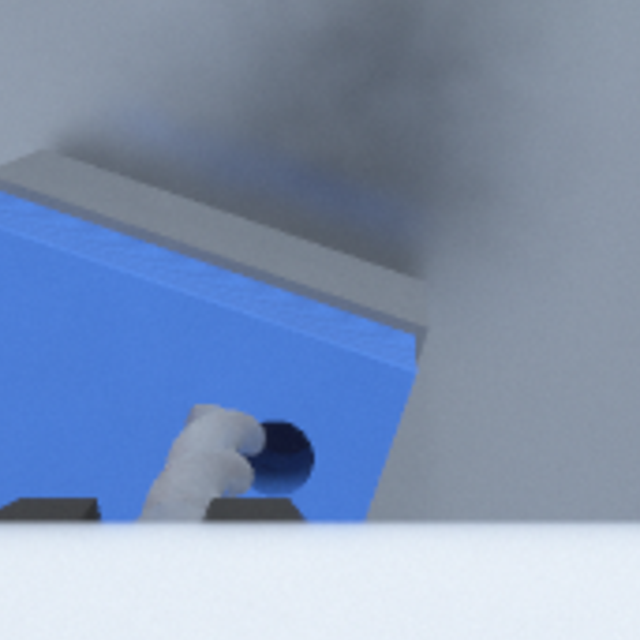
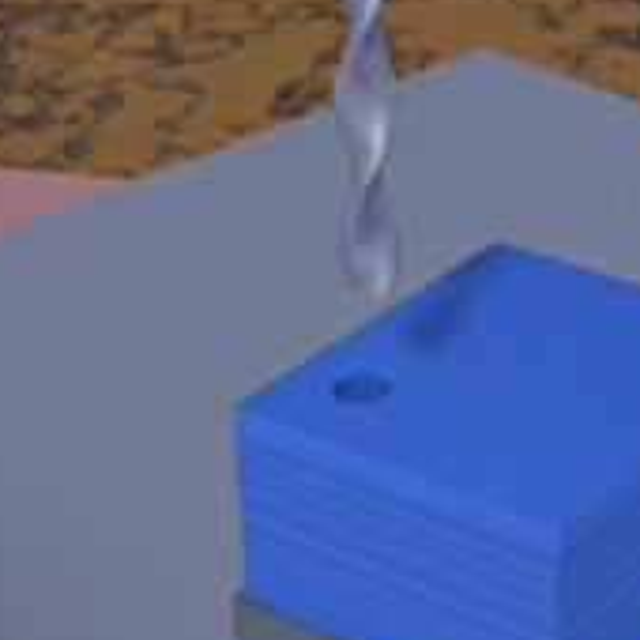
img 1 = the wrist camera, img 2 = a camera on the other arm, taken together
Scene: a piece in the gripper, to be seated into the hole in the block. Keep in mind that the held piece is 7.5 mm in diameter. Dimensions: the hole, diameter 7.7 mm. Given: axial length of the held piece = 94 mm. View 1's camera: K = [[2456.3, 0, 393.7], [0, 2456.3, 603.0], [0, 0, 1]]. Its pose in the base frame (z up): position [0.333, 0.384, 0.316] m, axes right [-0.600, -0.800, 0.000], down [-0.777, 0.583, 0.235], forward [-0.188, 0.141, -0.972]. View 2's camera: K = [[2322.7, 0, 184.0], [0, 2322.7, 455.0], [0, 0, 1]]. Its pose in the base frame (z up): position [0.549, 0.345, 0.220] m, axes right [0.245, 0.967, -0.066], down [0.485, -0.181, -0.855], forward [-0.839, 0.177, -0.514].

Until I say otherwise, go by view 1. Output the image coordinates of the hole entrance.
(275, 458)
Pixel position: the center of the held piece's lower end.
(226, 429)
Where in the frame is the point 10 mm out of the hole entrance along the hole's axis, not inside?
(270, 477)
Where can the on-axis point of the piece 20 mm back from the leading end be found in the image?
(210, 469)
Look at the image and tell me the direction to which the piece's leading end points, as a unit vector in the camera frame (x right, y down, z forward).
[0.00, -0.24, 0.97]
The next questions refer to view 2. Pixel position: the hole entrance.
(360, 388)
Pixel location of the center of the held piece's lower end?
(369, 286)
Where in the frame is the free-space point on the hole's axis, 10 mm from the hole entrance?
(358, 318)
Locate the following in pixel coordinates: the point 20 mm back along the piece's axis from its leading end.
(365, 131)
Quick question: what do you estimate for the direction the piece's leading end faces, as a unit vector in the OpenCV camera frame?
[0.07, 0.86, 0.51]
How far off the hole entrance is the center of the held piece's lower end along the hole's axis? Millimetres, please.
17.7 mm
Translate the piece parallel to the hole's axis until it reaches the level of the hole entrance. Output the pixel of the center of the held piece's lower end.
(373, 415)
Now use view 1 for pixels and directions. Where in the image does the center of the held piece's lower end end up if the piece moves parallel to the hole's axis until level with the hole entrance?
(238, 399)
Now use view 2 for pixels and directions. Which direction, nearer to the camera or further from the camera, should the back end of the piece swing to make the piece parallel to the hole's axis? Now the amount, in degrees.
0°
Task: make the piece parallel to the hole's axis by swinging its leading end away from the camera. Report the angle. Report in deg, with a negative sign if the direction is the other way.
0
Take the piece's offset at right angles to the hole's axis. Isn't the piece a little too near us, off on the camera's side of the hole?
Yes
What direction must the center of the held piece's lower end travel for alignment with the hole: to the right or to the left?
Left
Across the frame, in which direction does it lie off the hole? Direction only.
right
